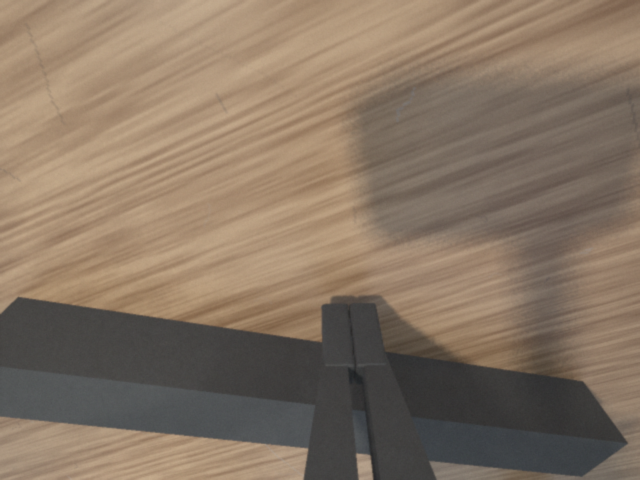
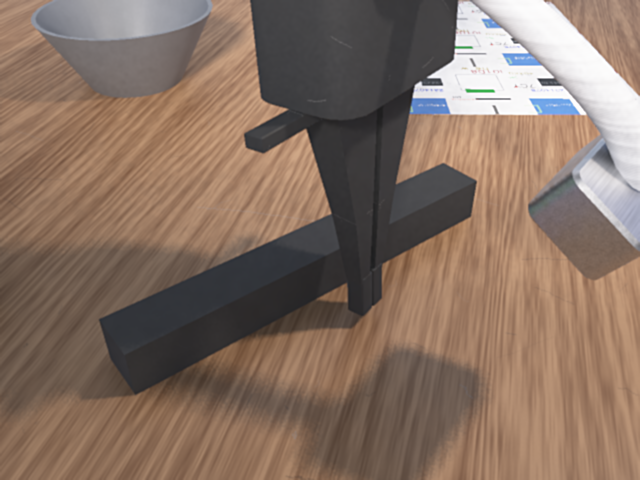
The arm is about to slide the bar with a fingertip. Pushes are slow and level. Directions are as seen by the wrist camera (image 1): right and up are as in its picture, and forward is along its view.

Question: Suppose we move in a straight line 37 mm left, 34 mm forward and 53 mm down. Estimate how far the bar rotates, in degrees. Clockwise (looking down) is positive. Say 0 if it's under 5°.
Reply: -21

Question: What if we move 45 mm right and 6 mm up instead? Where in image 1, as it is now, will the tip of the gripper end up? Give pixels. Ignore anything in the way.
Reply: [483, 294]

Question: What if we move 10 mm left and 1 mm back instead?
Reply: [316, 313]
